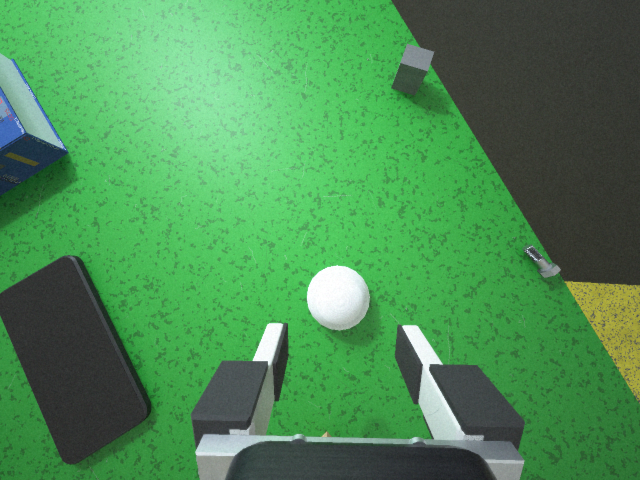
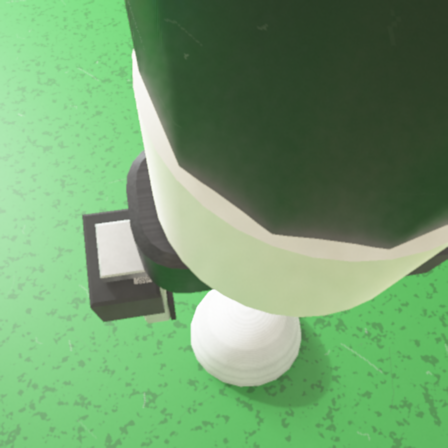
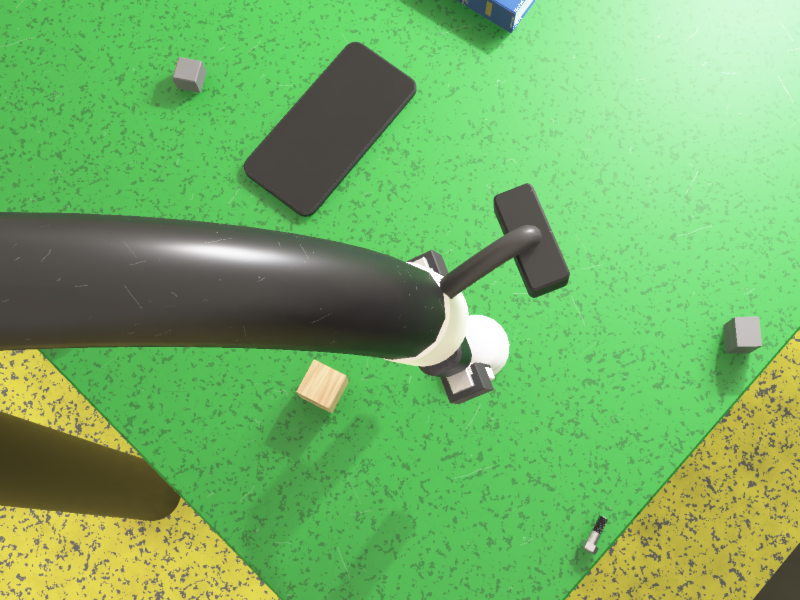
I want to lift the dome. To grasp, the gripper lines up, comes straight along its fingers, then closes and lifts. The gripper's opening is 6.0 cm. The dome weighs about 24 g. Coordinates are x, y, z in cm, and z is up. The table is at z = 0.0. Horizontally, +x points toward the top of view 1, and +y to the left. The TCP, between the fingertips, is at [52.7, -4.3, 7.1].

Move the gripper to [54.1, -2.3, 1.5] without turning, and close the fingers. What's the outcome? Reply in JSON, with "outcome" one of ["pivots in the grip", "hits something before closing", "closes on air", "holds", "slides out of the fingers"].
{"outcome": "hits something before closing"}
